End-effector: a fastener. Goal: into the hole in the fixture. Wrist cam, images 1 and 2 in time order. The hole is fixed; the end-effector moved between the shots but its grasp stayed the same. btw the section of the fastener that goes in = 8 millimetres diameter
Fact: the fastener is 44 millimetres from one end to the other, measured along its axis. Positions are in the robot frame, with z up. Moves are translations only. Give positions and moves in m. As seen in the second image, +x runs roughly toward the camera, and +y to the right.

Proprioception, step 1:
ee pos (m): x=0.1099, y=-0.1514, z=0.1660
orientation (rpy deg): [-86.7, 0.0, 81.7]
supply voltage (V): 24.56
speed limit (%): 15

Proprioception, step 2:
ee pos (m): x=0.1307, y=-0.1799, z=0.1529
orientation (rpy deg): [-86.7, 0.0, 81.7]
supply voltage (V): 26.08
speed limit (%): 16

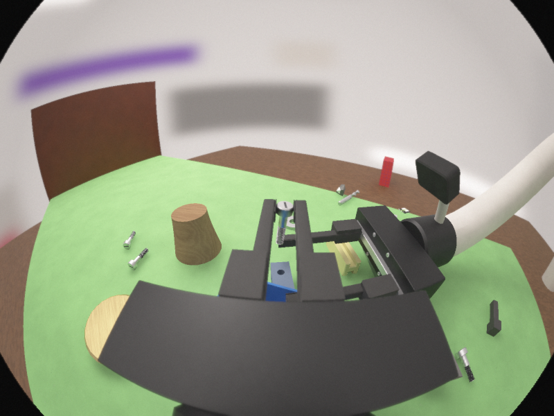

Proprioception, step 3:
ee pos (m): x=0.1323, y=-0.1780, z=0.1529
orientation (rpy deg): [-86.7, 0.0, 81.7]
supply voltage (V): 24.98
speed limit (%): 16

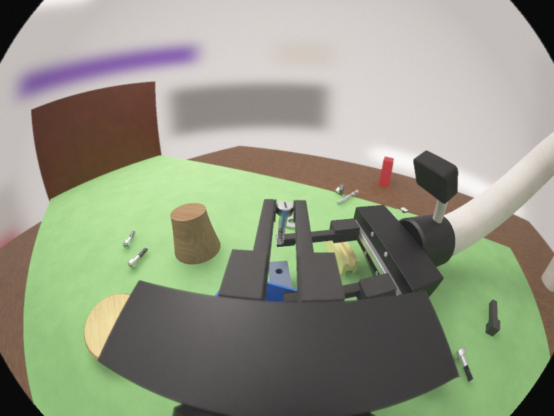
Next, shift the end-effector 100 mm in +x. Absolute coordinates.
x=0.2323, y=-0.1780, z=0.1529
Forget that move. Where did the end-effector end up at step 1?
x=0.1099, y=-0.1514, z=0.1660
